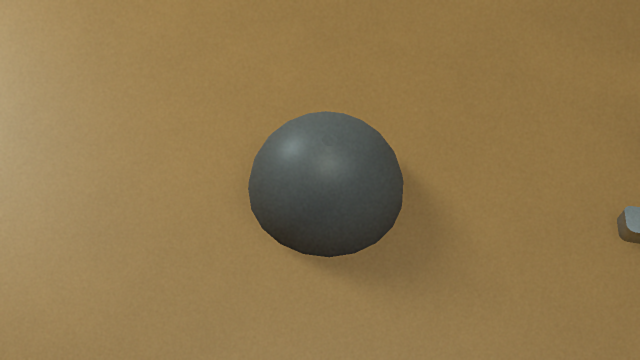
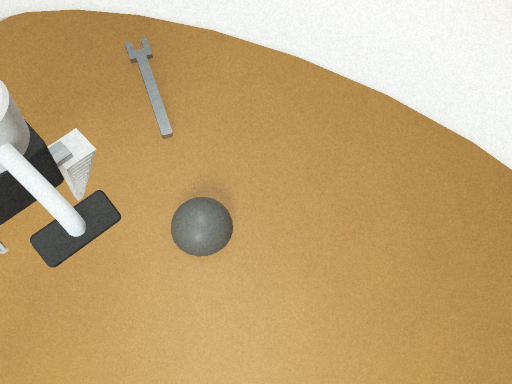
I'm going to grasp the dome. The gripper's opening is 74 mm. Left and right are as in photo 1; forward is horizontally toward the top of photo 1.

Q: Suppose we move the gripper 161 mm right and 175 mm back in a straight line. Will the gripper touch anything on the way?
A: No.
